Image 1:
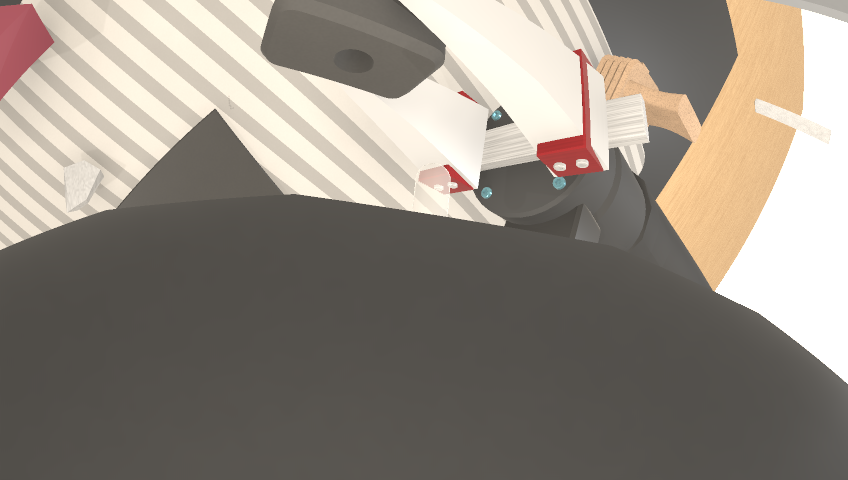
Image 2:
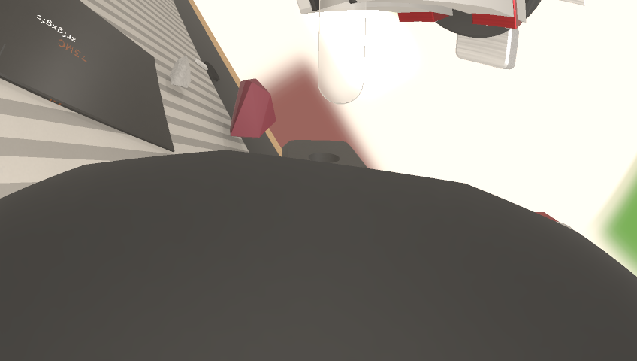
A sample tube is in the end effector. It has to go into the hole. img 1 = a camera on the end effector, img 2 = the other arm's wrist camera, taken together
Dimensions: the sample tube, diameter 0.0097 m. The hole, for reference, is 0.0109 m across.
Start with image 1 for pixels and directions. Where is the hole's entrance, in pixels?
(353, 61)
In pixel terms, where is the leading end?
(434, 164)
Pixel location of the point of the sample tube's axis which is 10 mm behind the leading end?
(431, 198)
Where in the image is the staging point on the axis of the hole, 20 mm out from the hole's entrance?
(340, 126)
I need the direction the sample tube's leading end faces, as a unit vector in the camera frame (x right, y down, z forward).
[0.10, -0.99, 0.12]
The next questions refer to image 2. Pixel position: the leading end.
(339, 103)
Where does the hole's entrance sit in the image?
(324, 157)
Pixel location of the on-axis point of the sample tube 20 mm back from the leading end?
(342, 11)
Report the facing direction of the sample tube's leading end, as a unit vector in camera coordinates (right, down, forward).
[-0.02, 0.92, 0.40]
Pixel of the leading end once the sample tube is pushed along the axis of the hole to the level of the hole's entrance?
(332, 196)
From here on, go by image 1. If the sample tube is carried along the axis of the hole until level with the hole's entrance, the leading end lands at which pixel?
(439, 97)
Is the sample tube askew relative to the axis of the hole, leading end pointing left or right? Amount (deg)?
right, 1.2 degrees
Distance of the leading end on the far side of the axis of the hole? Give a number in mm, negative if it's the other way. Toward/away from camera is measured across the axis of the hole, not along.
+13.3
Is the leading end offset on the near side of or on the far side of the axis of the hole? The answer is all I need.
far side
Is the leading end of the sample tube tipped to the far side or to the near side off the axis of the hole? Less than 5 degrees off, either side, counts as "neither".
neither
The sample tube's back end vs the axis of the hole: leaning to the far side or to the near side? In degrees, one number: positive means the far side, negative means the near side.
+1.2
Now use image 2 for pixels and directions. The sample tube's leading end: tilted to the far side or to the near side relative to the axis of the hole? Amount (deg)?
near side, 0.3 degrees
